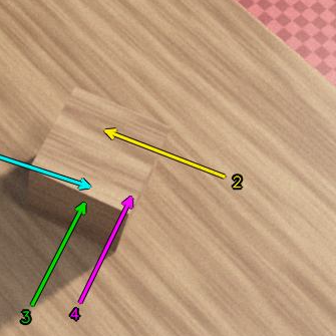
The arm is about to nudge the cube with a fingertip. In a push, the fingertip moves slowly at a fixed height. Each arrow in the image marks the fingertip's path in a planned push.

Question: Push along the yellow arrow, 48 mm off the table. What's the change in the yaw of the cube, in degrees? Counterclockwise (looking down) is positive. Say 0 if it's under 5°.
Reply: 27
